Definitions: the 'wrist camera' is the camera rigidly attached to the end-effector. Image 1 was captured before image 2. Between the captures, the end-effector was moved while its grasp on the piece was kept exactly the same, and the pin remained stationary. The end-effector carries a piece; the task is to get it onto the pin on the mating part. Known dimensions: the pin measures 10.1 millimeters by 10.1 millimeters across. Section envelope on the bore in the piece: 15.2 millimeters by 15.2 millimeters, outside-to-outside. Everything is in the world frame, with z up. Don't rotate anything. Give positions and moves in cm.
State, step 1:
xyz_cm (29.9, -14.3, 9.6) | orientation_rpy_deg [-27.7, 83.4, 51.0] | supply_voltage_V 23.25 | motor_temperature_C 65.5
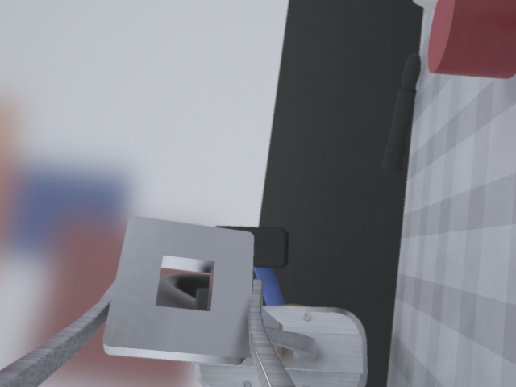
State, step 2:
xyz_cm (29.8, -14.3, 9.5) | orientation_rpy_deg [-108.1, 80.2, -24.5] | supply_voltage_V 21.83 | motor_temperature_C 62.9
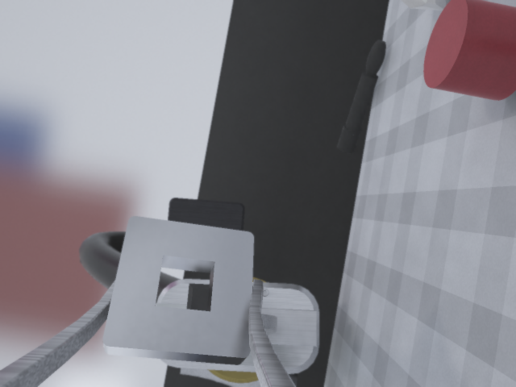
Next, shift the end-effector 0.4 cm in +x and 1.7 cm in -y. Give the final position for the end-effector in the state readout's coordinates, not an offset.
(30.2, -16.0, 9.5)
